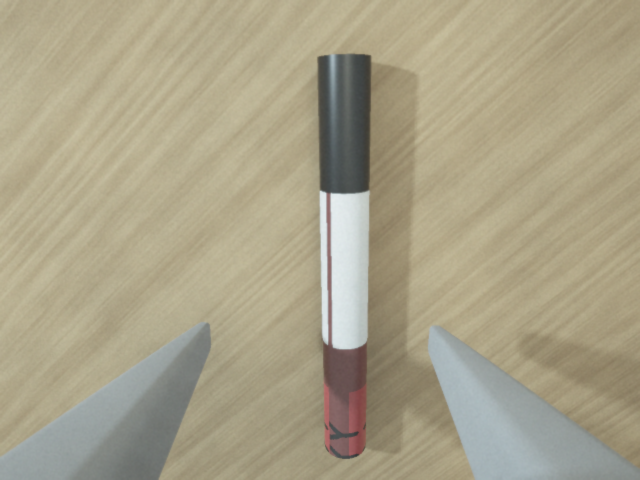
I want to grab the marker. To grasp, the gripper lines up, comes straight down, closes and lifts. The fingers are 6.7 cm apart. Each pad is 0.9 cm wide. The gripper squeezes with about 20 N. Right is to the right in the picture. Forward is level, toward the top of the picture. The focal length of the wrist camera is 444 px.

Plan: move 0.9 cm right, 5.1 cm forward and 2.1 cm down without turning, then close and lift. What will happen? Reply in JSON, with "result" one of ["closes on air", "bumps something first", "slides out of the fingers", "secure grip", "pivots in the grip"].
{"result": "secure grip"}

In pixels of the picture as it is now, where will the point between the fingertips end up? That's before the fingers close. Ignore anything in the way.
(349, 160)

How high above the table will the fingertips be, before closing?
0.8 cm

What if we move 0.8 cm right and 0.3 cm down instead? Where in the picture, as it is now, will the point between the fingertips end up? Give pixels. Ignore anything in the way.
(346, 331)

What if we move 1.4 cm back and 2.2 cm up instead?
(319, 423)
